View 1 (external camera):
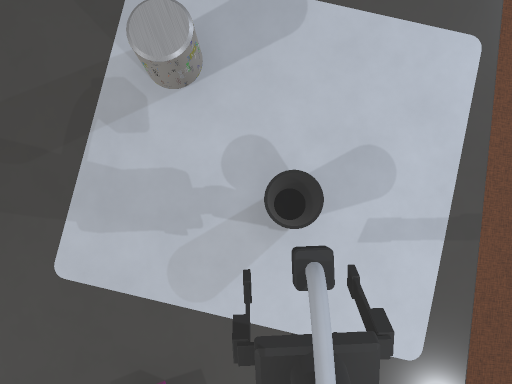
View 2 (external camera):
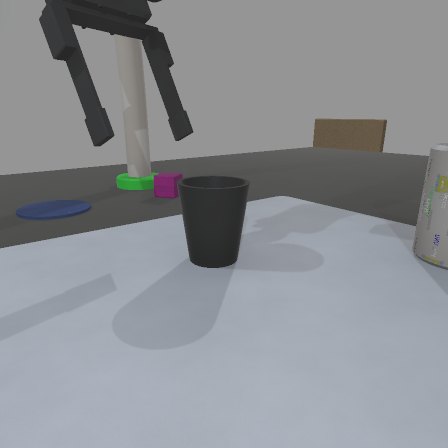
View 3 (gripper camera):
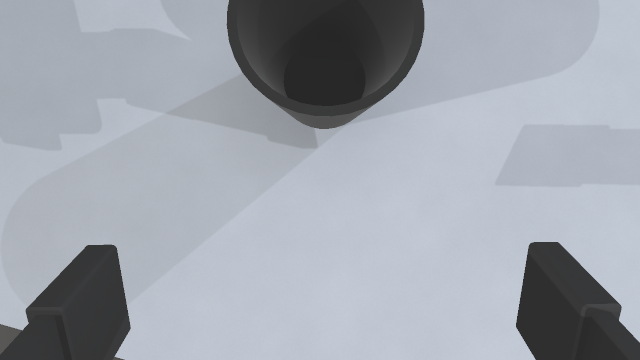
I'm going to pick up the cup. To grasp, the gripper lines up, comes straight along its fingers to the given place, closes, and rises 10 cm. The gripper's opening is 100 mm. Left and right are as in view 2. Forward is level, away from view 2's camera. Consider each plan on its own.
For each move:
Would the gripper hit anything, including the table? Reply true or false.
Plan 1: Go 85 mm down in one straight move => false
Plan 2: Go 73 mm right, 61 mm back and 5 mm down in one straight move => false
